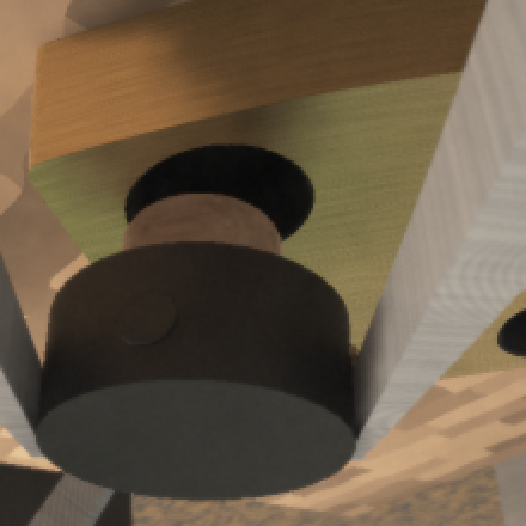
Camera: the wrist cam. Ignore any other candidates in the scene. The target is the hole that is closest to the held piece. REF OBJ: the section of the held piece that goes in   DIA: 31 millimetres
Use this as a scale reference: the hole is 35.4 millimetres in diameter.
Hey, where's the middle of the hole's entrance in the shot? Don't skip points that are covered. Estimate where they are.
(220, 207)
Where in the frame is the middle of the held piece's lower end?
(202, 240)
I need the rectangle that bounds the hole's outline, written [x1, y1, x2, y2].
[129, 147, 309, 257]
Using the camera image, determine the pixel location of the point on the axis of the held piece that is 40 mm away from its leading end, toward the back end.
(196, 425)
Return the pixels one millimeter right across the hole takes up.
5.1
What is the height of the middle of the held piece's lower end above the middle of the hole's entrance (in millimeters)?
4.9 mm
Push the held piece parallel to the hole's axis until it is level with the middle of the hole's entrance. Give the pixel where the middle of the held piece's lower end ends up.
(200, 220)
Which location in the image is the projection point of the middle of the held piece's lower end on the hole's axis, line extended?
(222, 227)
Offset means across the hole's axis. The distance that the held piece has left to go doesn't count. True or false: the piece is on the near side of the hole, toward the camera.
False
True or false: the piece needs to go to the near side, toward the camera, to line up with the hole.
True
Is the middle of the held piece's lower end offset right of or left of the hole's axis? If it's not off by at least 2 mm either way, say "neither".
left
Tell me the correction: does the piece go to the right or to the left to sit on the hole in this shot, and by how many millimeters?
To the right, 4.1 millimeters
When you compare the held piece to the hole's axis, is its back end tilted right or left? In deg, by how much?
left, 6°
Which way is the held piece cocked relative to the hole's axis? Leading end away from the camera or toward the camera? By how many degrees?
away, 1°
